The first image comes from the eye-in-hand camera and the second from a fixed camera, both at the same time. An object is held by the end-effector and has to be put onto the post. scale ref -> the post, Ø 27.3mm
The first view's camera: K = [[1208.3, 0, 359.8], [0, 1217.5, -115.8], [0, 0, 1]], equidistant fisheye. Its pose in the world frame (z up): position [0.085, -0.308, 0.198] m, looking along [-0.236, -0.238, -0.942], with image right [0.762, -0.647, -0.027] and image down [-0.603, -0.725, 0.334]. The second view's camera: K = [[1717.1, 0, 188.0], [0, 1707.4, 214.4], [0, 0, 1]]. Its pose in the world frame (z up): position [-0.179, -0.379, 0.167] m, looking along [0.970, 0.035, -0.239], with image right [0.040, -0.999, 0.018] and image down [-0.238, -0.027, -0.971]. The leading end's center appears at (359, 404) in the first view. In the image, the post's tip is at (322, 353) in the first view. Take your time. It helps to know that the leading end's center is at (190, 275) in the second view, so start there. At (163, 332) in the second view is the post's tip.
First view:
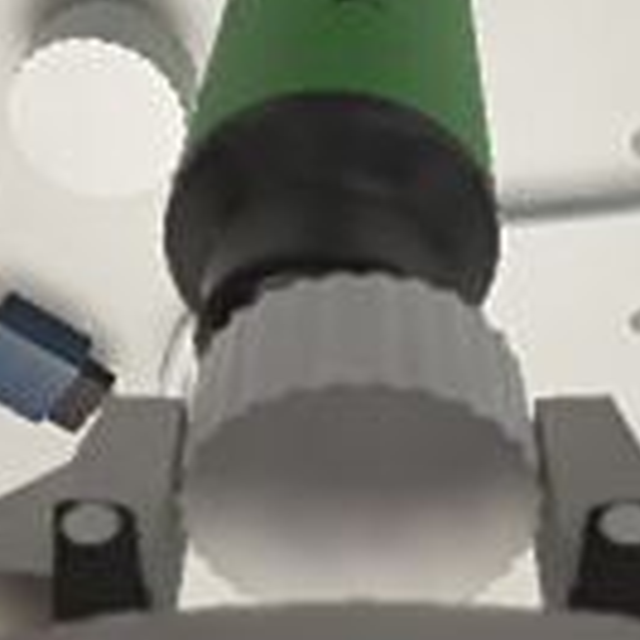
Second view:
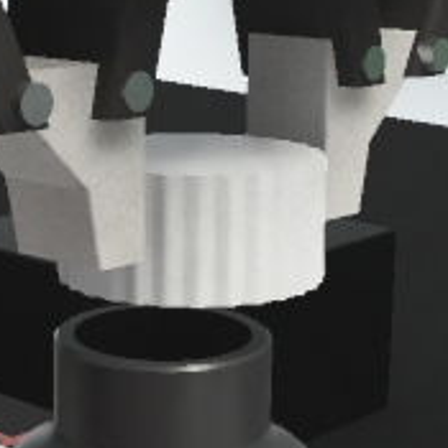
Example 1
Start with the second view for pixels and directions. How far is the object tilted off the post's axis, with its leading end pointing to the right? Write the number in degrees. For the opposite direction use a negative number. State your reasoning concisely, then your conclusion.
Leading end at (190, 275)
10 mm back along its center line: (191, 197)
If it were straight, that would be at (192, 197)
The difference has a component of 0.8 px to the left
At about 8.06 px/mm, that's 0.8 / 8.06 = 0.1 mm
Its back end leans asin(0.1 / 10) = 1° that way, so its leading end points to the right
So: 1
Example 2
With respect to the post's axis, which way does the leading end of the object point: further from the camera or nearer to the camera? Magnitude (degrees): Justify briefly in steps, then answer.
Leading end at (190, 275)
10 mm back along its center line: (191, 197)
If it were straight, that would be at (192, 197)
The difference has a component of 0.8 px further from the camera
At about 1.84 px/mm, that's 0.8 / 1.84 = 0.4 mm
Its back end leans asin(0.4 / 10) = 2° that way, so its leading end points nearer to the camera
So: 2° nearer
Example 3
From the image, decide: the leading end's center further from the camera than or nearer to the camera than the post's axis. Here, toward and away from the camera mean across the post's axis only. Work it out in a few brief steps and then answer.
The second view: leading end at (190, 275), post at (163, 332)
The first view: leading end at (359, 404), post at (322, 353)
Let g be the gap along the axis, d the offset away from the second view's camera, and s the offset to the right in the second view
s ≈ 3.3 mm
In the second view it looks 7.3 mm out along the axis: 0.95 g + 0.31 d = 7.3
In the first view it looks 4.8 mm out along the axis: 0.67 g - 0.55 d + 0.51 s = 4.8
Solving: g = 6.8 mm, d = 2.6 mm
So: further
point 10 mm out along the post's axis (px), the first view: (316, 420)
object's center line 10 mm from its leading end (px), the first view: (359, 473)
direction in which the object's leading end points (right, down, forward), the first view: [0.00, -0.30, 0.95]
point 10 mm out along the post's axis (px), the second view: (164, 255)
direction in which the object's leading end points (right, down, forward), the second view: [-0.01, 0.98, 0.19]
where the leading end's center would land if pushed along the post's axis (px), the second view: (189, 326)
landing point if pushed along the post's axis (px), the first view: (361, 359)
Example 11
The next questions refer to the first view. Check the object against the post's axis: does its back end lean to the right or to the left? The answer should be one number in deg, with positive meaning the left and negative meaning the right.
-1
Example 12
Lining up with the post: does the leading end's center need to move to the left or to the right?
left
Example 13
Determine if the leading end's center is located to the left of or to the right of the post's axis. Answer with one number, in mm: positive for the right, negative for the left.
4.1
